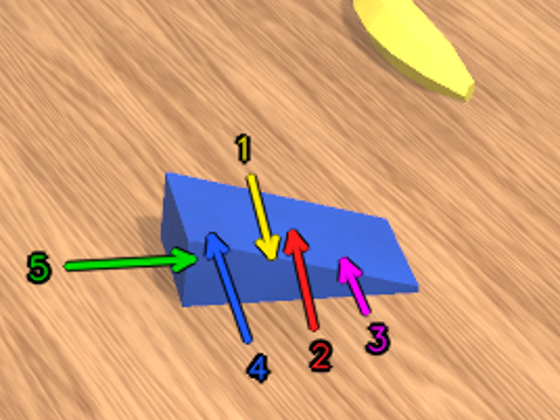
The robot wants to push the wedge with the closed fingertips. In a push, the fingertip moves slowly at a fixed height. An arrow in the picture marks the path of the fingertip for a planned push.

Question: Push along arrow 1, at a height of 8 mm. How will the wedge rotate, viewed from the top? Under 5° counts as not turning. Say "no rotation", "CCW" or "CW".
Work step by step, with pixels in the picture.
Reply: The push goes from (251, 177) to (271, 256).
In the picture, it goes mostly down.
The center of mass is at (258, 244). Projected to the push's height, it's at (257, 250).
The push's line passes right of the center of mass.
Pushing down, right of the center of mass, turns it clockwise.
Answer: CW
